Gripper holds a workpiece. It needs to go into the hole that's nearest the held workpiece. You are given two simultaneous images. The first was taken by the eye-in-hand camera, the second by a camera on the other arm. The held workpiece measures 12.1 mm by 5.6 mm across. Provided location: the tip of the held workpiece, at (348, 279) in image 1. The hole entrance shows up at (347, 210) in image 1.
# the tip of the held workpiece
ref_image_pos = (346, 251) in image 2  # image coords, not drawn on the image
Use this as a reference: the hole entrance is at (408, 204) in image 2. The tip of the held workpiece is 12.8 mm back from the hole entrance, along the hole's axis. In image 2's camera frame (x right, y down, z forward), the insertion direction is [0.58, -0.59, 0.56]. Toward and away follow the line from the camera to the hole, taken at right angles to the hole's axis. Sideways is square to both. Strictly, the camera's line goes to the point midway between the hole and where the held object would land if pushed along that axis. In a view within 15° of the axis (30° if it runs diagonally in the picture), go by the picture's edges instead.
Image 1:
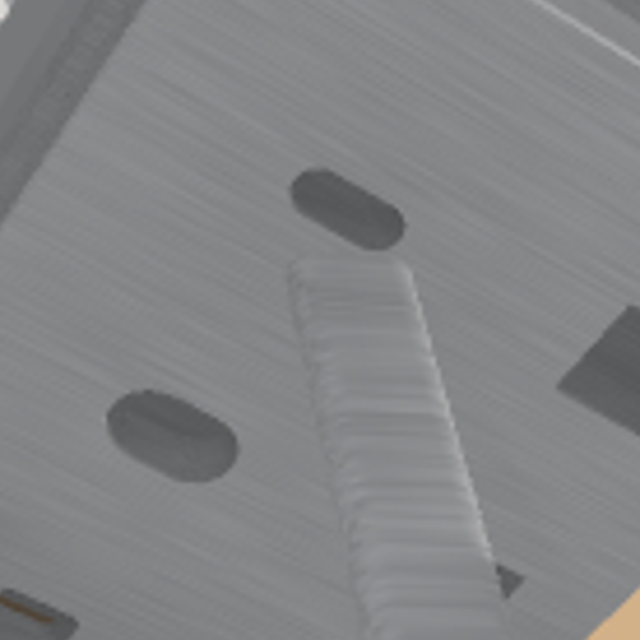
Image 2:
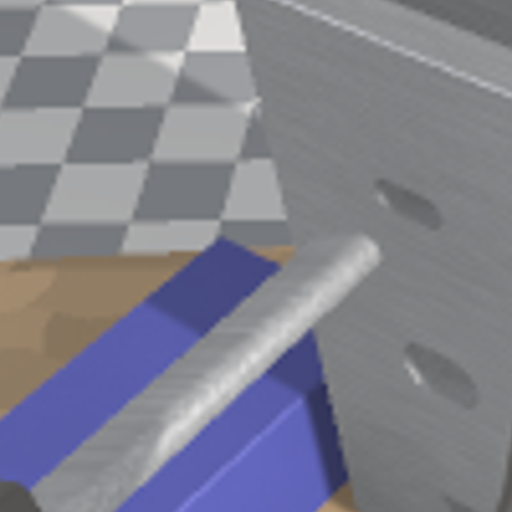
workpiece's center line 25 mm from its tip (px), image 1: (388, 441)
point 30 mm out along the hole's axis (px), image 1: (336, 403)
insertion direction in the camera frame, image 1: [0.02, -0.70, 0.71]
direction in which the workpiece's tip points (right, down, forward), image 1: [-0.15, -0.67, 0.73]
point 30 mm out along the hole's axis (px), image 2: (262, 333)
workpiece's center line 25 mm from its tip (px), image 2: (233, 353)
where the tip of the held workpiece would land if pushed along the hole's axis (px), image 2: (406, 198)
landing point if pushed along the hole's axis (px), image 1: (352, 202)

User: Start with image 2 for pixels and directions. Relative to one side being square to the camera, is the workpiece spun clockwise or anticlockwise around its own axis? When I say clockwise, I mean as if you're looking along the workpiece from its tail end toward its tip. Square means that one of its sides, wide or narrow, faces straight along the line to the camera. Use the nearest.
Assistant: clockwise

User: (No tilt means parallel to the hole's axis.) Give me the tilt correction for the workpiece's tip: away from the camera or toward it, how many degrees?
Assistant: Toward the camera, 10°

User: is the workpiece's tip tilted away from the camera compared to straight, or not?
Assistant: yes

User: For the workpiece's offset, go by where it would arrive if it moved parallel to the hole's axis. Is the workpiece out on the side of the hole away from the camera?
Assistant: No

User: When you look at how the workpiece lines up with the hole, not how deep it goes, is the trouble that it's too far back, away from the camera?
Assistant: No

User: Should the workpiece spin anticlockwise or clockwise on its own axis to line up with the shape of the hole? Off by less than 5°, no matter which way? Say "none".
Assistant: clockwise

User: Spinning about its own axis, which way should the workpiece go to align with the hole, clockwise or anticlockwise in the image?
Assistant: It should go clockwise.

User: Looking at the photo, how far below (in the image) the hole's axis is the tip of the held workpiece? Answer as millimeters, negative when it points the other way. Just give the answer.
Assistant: -1

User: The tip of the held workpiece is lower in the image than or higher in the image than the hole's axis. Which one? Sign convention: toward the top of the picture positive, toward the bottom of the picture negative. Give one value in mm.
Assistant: 1
